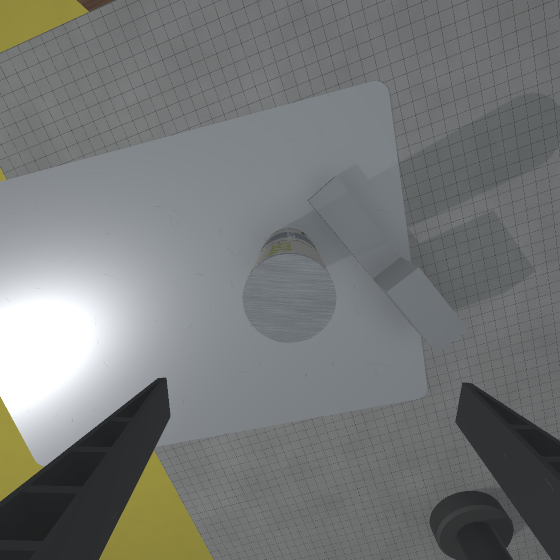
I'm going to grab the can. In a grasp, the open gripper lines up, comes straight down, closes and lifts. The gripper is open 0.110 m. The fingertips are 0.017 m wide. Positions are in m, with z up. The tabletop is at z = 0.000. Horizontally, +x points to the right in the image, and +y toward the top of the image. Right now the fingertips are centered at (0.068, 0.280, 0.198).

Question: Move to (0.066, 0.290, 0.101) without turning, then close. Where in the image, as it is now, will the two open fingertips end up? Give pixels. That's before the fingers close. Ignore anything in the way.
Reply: (218, 294) and (381, 296)

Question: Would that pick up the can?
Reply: Yes.
